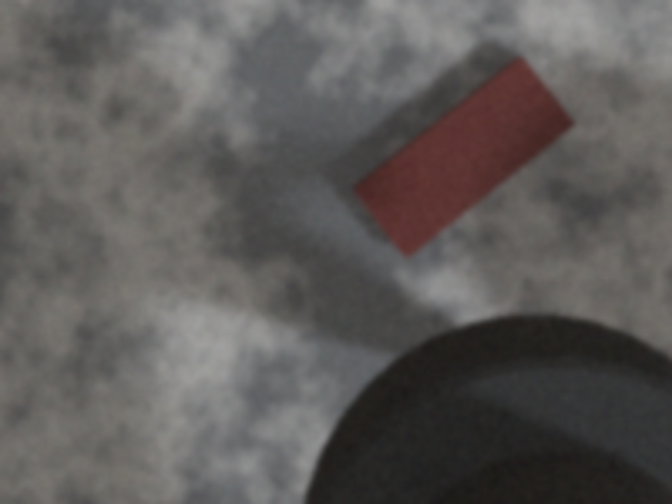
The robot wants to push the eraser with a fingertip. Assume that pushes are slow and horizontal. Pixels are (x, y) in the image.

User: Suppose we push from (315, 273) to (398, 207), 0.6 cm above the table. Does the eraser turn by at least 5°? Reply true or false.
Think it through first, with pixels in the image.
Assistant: In the image, it goes mostly right.
The center of mass is at (463, 155).
The push's line passes through the center of mass.
Pushing right, through the center of mass, slides it with almost no turn.
Answer: false
